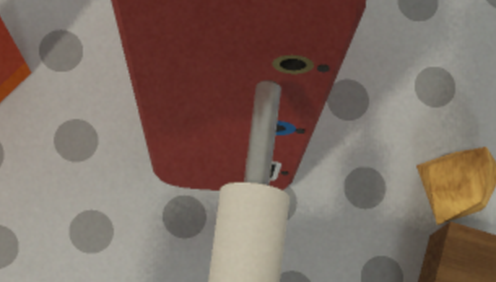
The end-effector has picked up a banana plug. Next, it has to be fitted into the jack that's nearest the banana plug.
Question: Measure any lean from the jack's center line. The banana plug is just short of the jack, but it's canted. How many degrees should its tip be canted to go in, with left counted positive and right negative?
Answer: +4°
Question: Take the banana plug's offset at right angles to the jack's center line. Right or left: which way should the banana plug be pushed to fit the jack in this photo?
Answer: It should be pushed to the right.
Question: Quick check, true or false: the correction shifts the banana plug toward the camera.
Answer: False
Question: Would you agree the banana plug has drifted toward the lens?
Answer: Yes
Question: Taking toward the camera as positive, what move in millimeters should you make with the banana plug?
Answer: -3 mm
